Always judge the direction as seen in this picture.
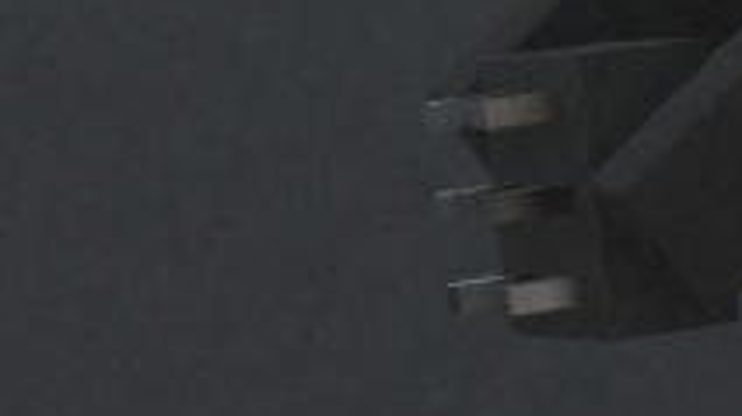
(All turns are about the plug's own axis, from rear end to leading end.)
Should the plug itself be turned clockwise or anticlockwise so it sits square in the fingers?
Clockwise
